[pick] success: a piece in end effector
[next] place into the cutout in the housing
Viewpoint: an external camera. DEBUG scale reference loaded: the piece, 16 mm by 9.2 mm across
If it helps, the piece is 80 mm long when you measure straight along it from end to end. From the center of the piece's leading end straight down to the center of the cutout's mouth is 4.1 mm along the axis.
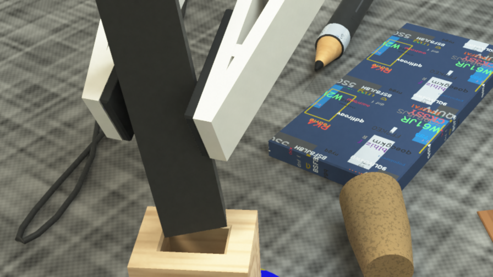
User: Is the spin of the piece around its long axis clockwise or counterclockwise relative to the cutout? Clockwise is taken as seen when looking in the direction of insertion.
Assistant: Counterclockwise
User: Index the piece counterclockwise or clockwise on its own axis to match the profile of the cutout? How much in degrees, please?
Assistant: Clockwise, 11.5°
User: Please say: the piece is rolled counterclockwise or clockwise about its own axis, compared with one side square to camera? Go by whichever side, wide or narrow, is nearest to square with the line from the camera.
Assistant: Clockwise
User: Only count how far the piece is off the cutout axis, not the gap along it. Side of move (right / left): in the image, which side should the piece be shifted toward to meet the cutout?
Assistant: Left
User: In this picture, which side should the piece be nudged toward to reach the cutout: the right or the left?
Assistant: It should be nudged toward the left.
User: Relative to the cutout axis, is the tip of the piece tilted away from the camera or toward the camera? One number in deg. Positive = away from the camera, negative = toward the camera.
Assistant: -1.8
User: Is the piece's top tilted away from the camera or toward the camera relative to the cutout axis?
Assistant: Away
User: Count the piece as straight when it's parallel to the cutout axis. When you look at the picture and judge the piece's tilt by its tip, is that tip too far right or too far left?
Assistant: The tip is too far right.
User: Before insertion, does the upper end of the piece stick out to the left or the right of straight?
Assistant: left
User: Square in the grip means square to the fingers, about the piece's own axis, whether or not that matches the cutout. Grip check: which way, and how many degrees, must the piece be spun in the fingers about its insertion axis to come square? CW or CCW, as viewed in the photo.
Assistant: CW 24.9°
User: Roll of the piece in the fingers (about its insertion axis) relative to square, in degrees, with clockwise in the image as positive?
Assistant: -24.9°
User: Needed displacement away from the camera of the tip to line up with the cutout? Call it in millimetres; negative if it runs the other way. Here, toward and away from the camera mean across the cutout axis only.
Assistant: -1.6
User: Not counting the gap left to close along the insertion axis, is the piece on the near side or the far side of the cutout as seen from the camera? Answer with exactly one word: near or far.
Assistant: far
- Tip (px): (195, 221)
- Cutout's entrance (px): (194, 237)
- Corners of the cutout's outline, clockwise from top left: (167, 223), (229, 226), (223, 252), (159, 249)
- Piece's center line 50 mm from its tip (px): (151, 51)
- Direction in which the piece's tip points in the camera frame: [0.16, 0.81, 0.56]
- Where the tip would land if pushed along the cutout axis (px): (197, 233)
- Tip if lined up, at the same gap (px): (193, 225)
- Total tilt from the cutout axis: 6.4°
